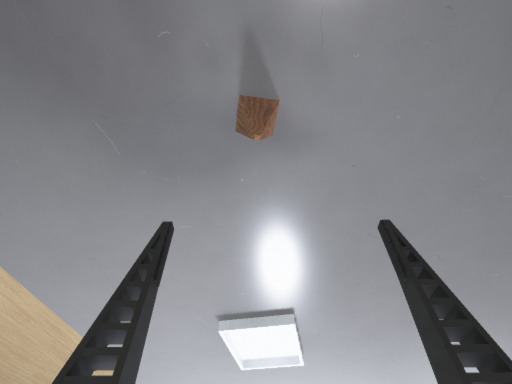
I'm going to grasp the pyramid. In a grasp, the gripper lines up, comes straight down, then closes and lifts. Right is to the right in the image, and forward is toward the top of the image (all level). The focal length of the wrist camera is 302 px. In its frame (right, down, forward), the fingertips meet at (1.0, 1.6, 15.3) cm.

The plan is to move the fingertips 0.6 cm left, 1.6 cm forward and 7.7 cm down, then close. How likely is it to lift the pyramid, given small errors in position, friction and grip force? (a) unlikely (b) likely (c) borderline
c

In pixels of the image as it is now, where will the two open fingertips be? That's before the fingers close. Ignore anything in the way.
(183, 122) and (340, 121)

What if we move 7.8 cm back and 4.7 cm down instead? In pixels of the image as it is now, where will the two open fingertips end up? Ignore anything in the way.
(202, 248) and (334, 247)

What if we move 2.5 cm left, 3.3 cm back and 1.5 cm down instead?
(147, 244) and (316, 243)

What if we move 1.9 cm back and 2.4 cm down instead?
(186, 217) and (358, 216)

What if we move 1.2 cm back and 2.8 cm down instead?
(186, 204) and (358, 203)

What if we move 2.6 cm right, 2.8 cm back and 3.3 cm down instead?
(231, 216) and (390, 215)

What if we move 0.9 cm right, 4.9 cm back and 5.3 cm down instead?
(211, 217) and (350, 215)

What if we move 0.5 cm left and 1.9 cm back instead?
(169, 248) and (359, 247)

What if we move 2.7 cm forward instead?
(162, 183) and (394, 181)
